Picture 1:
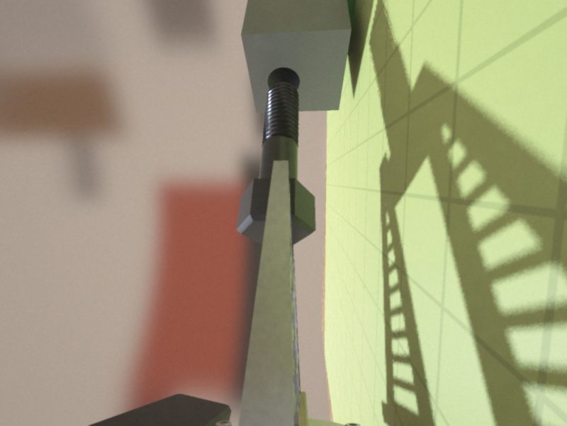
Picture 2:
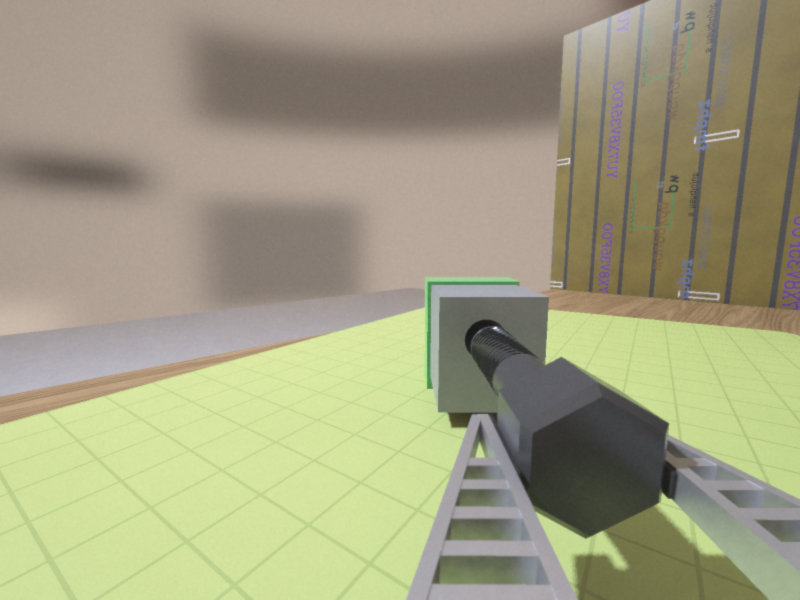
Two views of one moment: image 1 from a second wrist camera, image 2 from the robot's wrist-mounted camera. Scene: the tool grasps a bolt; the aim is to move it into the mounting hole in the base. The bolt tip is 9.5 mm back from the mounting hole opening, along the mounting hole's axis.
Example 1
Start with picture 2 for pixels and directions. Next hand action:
It's lined up and straight, so slide it straight in.
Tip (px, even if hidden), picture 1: (282, 95)
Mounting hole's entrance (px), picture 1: (283, 82)
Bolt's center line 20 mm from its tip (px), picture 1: (281, 125)
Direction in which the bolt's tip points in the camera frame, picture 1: [0.03, -0.88, 0.47]
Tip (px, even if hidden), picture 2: (491, 346)
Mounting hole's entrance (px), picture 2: (485, 340)
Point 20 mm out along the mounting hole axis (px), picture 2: (499, 355)
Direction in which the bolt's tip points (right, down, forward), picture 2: [0.01, -0.14, 0.99]
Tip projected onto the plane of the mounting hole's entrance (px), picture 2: (485, 339)
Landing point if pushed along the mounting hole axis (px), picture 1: (283, 82)
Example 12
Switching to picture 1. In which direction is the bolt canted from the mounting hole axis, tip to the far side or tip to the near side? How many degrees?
0 deg
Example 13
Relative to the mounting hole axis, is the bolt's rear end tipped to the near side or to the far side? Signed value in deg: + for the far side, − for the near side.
0
